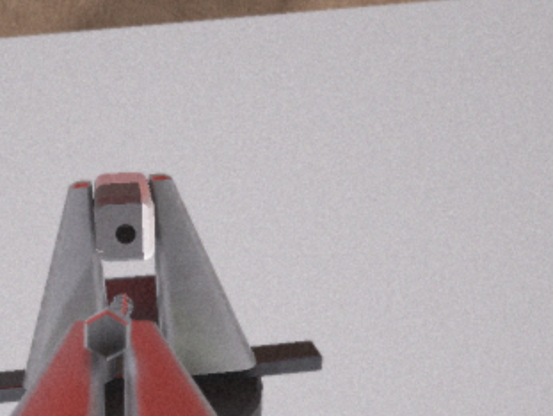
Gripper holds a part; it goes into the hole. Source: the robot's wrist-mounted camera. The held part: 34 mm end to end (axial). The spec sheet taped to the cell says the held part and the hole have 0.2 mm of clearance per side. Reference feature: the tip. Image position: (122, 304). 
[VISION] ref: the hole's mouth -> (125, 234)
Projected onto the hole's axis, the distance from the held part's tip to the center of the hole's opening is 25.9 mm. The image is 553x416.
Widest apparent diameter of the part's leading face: 21 px
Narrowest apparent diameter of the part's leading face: 21 px
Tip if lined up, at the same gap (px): (130, 277)
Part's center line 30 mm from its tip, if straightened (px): (127, 379)
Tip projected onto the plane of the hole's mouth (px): (119, 258)
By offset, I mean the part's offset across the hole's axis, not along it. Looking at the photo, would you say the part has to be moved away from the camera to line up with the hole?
No
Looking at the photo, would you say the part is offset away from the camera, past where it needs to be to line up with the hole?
Yes
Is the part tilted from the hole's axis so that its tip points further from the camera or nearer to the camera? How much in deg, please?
Further, 19°
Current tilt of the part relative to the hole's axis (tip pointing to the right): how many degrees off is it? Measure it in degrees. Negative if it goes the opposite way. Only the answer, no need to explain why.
+5
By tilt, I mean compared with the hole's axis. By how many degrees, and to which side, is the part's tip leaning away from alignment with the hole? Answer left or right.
5 degrees, right
